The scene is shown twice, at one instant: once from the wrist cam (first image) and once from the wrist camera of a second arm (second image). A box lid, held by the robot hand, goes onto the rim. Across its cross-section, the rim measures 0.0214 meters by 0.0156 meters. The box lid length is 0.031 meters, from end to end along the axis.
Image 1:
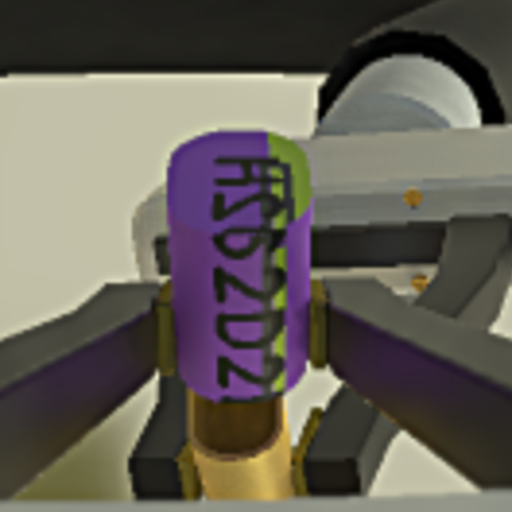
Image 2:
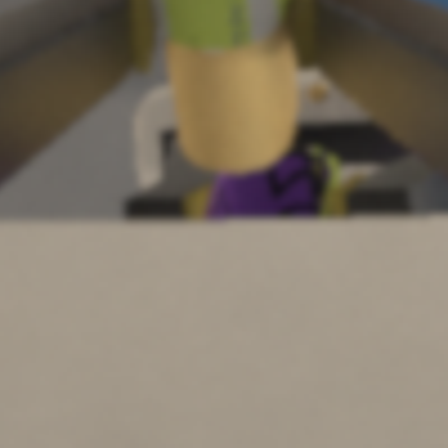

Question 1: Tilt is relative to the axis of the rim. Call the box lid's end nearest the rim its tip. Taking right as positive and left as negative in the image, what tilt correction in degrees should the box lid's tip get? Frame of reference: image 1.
8°

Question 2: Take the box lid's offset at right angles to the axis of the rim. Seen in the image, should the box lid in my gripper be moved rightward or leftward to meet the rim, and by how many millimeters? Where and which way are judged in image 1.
Leftward, 3 mm

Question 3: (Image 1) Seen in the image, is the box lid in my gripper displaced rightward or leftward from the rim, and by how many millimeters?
Rightward, 3 mm

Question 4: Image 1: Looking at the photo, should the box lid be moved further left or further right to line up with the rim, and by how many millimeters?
Further left, 3 mm

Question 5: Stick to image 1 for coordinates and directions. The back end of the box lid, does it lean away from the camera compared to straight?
Yes

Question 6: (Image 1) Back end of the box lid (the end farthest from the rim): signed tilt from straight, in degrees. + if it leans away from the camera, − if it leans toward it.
6°
